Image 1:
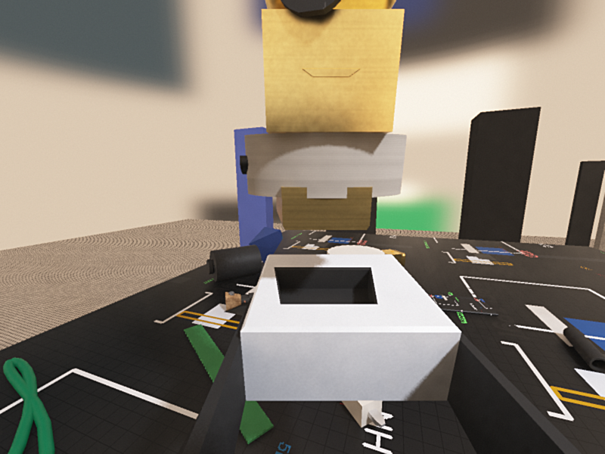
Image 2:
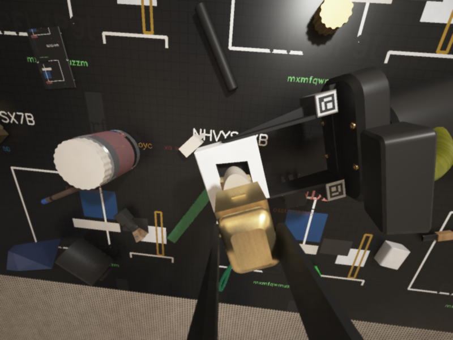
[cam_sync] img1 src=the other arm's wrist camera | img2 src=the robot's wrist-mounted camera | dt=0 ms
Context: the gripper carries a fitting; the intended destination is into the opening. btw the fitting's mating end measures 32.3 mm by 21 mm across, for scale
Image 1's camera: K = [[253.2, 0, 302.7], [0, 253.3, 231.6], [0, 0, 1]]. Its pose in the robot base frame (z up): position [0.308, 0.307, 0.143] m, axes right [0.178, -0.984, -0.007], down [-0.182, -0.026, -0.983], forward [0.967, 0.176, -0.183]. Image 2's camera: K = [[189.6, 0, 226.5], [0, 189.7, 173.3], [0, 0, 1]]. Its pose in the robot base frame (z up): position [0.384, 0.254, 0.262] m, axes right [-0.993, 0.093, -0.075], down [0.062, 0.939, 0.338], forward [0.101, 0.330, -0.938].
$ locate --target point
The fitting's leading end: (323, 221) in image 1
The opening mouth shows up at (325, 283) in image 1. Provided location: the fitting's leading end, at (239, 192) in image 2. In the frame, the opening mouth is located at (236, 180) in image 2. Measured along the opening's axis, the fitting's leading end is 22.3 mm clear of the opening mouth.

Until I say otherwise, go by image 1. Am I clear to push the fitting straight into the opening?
Yes. It's lined up and straight, so push it straight in.
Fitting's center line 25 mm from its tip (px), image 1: (325, 139)
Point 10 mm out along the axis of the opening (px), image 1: (326, 256)
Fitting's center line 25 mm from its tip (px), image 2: (242, 208)
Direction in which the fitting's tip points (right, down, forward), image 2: [-0.03, -0.30, 0.95]
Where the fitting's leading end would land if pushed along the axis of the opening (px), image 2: (237, 182)
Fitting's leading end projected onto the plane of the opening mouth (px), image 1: (321, 283)
